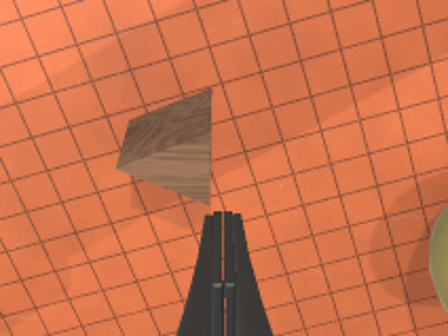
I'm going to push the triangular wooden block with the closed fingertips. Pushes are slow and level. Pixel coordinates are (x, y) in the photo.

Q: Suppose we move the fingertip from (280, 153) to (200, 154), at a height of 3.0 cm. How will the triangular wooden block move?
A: It slides along with almost no turn.

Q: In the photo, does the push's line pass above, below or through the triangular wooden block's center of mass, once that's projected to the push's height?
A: Through it

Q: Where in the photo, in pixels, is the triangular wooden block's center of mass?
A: (181, 143)

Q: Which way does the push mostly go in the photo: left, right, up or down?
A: left
